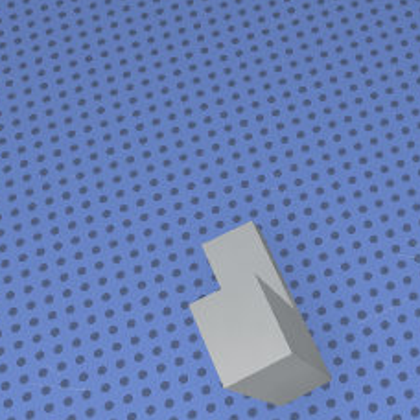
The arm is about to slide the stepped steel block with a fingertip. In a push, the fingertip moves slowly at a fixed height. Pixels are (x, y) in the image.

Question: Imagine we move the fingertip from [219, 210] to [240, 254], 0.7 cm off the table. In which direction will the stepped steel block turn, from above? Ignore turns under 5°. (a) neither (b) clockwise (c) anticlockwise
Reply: a
